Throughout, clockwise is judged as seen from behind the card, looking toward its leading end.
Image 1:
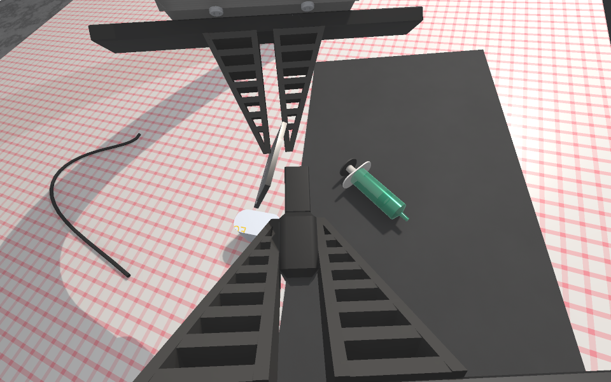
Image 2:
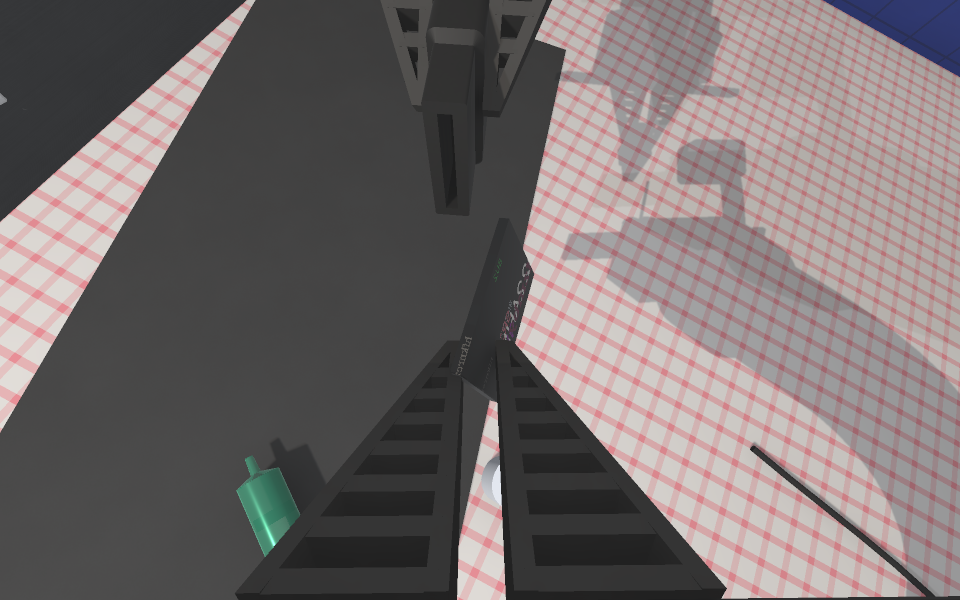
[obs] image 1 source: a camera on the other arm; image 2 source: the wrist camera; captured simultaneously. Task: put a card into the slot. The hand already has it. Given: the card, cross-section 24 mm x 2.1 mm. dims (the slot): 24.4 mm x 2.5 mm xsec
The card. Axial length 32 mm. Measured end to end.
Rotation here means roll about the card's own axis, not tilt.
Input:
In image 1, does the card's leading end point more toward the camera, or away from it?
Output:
toward

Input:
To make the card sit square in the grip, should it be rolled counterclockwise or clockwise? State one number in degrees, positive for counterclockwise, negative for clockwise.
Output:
-19

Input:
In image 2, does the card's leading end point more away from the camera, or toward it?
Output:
away
